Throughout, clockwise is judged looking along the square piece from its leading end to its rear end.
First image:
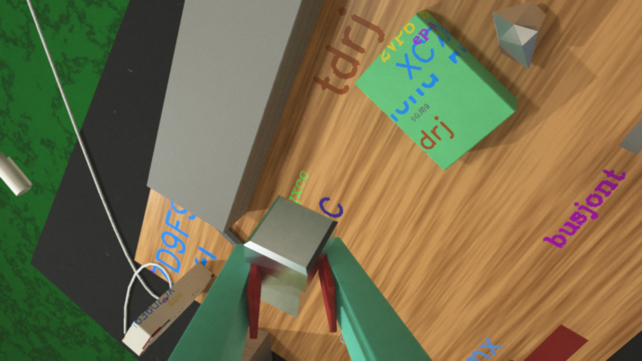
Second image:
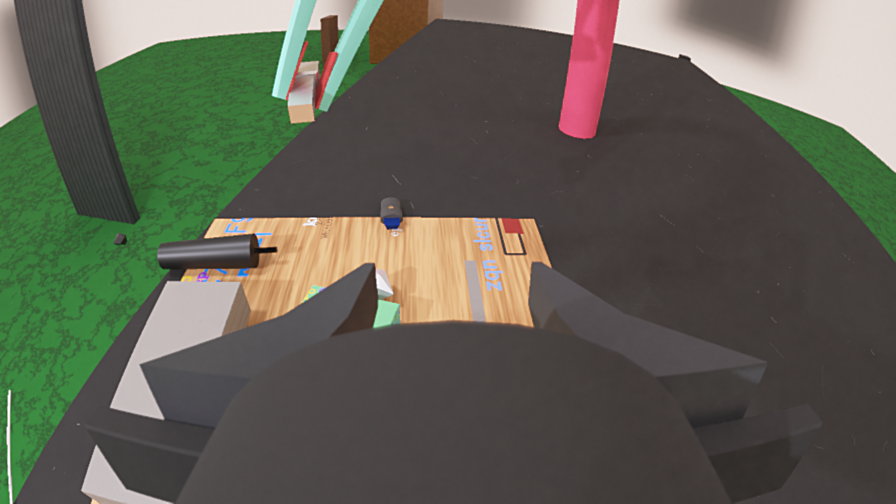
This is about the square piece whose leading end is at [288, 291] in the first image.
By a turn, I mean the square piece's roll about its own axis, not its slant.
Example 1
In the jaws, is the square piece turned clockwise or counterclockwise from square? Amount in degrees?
counterclockwise, 31°

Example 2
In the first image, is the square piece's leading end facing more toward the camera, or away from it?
away

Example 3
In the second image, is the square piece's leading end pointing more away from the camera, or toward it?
toward
